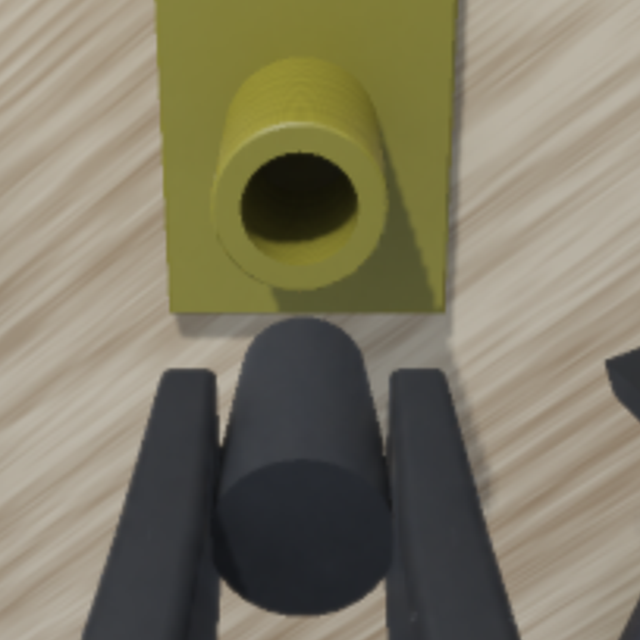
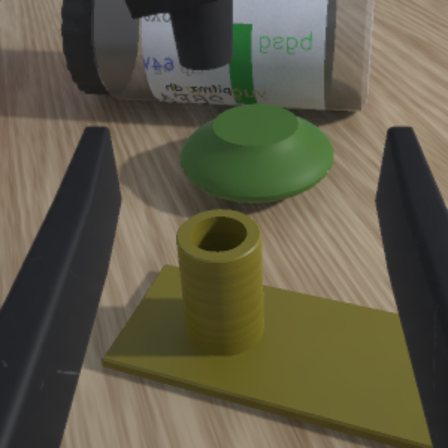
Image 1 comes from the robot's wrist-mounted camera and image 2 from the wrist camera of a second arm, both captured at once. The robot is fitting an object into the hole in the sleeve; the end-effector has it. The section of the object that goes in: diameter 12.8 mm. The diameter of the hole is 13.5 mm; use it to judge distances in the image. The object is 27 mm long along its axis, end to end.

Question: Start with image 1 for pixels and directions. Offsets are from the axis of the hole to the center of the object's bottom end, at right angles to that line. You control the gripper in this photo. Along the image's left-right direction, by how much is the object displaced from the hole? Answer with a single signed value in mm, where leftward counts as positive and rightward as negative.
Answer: -1 mm

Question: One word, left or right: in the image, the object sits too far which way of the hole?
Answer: right

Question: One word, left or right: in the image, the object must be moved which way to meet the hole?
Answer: left

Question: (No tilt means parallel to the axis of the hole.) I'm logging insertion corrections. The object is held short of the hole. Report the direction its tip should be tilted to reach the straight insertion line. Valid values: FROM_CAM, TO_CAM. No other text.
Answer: FROM_CAM

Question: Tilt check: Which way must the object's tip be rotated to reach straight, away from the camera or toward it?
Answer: The tip must be rotated 2° away from the camera.
